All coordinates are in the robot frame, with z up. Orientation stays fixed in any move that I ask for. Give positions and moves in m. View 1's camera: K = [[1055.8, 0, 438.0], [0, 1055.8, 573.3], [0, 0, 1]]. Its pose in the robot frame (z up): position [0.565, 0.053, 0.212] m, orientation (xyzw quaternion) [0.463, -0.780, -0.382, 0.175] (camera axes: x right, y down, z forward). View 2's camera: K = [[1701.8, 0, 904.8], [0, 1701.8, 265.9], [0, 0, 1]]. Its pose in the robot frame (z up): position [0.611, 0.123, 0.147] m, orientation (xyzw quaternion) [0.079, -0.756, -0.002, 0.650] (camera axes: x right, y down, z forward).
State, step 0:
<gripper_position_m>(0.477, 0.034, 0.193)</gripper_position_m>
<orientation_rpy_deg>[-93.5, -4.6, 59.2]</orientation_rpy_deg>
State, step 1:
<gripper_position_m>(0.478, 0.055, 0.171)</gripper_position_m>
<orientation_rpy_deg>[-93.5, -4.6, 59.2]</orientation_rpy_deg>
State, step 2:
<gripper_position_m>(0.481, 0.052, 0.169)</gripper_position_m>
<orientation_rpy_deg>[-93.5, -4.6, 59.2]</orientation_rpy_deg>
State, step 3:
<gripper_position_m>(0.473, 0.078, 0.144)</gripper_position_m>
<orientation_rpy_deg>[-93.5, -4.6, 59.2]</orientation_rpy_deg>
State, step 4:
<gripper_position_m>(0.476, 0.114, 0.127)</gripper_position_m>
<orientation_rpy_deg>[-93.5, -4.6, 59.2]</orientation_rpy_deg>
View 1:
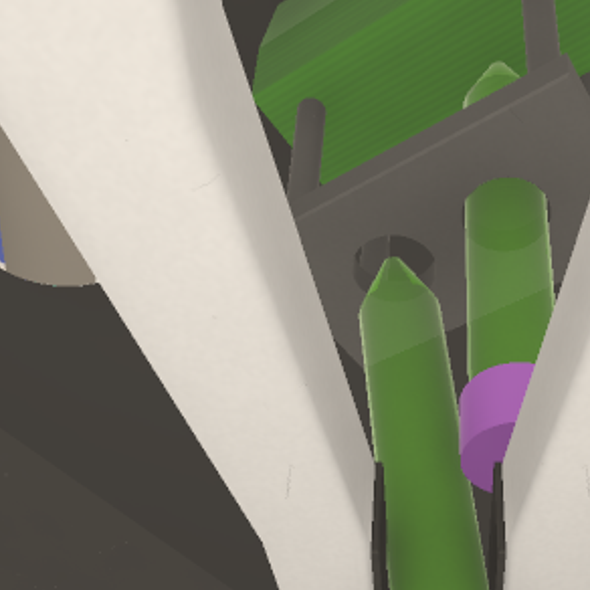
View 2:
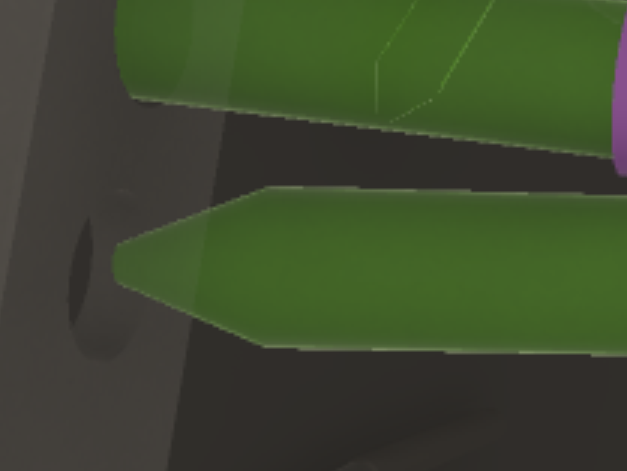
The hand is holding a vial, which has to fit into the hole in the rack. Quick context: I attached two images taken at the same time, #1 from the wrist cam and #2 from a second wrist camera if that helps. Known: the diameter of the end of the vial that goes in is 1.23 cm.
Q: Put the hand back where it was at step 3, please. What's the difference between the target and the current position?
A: (-0.003, -0.036, 0.017)
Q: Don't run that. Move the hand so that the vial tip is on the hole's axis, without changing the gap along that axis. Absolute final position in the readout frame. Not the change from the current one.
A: (0.474, 0.115, 0.127)
